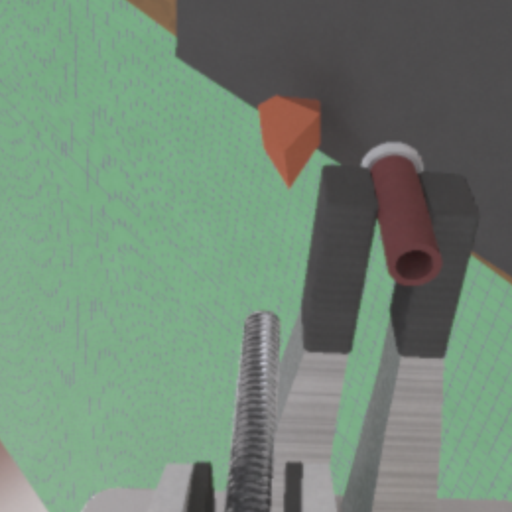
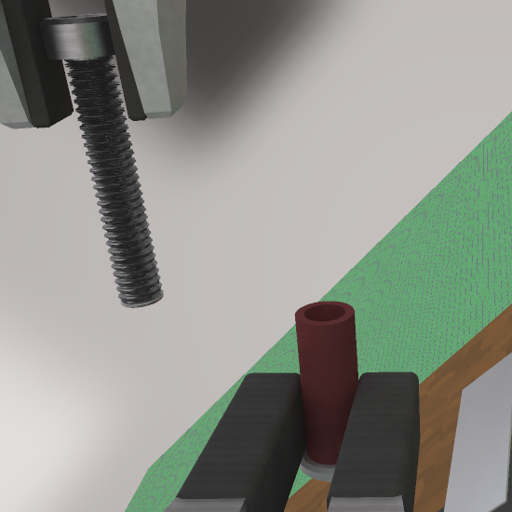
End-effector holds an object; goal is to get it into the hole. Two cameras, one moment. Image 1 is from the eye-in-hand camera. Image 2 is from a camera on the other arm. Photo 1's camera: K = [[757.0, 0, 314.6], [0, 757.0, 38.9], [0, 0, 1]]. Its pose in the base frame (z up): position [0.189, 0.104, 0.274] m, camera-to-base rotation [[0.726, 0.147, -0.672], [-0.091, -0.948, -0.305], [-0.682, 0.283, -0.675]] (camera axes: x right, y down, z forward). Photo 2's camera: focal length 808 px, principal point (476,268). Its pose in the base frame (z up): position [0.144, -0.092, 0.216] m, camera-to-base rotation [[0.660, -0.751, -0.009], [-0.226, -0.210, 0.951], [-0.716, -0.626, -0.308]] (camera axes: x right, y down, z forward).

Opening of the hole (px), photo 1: (414,265)
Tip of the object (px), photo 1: (262,322)
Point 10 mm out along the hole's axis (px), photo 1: (425,312)
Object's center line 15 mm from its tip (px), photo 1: (256,405)
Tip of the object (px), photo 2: (142,300)
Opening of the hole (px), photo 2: (324,312)
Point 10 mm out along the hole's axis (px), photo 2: (320,251)
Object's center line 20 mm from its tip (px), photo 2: (111,161)
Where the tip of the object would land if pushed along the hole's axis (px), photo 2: (148,337)
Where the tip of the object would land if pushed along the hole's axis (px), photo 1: (263,294)
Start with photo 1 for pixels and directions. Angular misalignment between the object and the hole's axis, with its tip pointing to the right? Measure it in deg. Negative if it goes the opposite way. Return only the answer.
+3
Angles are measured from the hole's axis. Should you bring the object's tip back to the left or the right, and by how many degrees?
The left, 3°
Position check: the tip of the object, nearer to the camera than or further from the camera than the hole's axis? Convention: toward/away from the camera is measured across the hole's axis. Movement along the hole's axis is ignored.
Further
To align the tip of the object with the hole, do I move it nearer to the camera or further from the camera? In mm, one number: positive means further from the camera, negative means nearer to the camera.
-2.8
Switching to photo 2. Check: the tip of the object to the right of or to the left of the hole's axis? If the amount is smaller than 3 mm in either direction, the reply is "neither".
Left
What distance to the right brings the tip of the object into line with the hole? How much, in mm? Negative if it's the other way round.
+25.3
